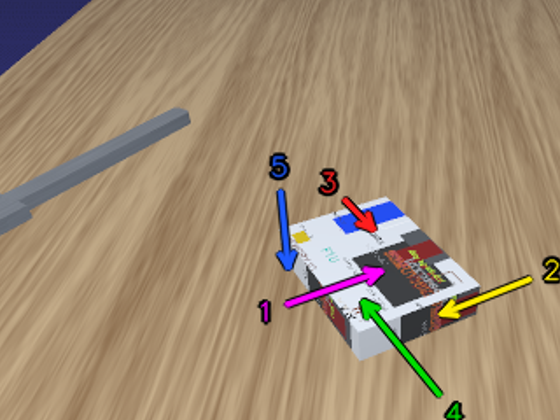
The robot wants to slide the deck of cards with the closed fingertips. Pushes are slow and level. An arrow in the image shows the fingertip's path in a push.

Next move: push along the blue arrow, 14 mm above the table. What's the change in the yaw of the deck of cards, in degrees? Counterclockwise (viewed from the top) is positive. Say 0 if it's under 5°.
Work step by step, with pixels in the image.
The push goes from (280, 191) to (288, 267).
In the image, it goes mostly down.
The center of mass is at (374, 270). Projected to the push's height, it's at (374, 263).
The push's line passes left of the center of mass.
Pushing down, left of the center of mass, turns it counterclockwise.
Answer: 28
